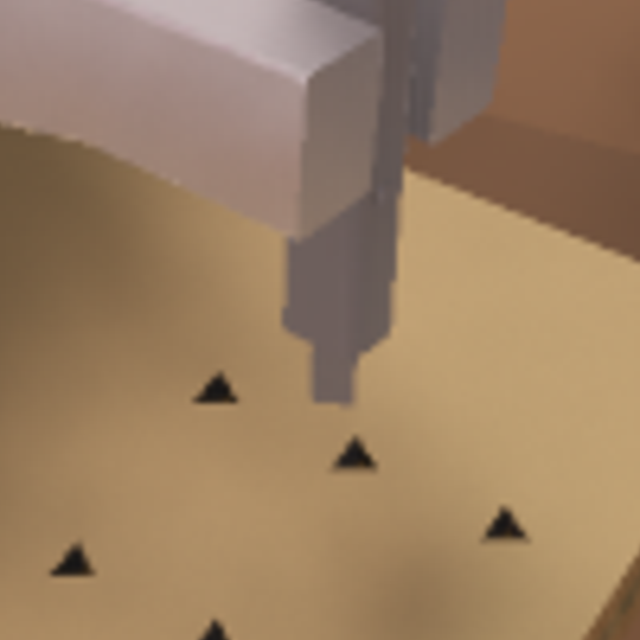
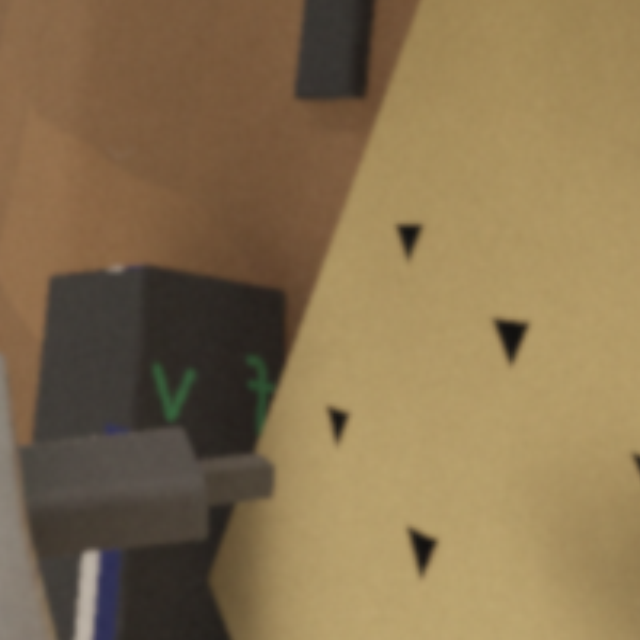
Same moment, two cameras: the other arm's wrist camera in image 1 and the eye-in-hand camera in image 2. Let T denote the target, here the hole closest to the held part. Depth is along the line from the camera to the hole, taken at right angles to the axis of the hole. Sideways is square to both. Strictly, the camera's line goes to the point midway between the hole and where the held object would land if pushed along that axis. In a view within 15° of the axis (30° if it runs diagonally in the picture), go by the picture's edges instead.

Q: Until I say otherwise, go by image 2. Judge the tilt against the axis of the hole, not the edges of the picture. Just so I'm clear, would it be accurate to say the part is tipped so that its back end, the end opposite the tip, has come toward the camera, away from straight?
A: No
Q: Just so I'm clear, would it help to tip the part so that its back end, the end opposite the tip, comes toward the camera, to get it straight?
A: Yes
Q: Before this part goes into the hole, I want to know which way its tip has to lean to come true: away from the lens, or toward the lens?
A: Away from the lens
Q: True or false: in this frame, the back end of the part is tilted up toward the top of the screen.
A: False
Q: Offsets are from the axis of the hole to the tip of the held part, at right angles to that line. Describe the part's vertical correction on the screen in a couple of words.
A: Move it down
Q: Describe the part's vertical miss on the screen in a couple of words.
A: Too far up
